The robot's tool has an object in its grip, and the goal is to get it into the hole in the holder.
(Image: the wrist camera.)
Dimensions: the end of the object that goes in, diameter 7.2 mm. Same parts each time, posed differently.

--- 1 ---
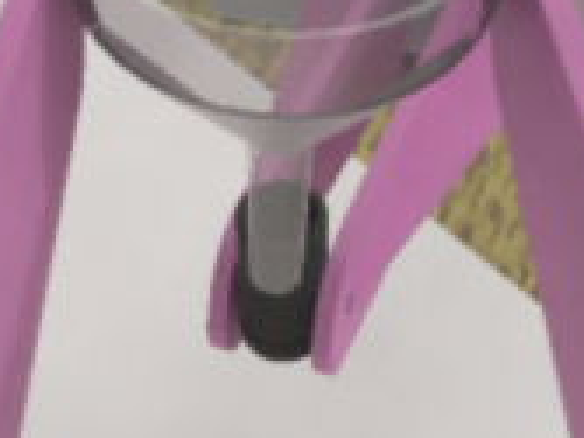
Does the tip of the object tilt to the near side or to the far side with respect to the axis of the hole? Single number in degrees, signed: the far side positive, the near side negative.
1
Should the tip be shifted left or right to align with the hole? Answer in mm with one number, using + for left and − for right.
-0.9

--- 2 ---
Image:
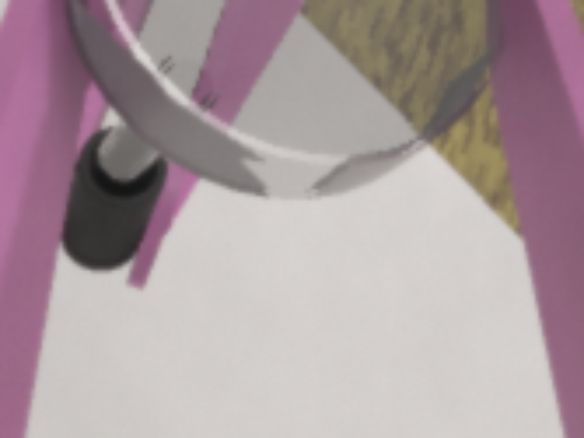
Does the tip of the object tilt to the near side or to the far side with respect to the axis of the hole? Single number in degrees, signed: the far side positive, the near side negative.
2
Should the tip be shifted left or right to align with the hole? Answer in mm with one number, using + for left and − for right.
-0.5
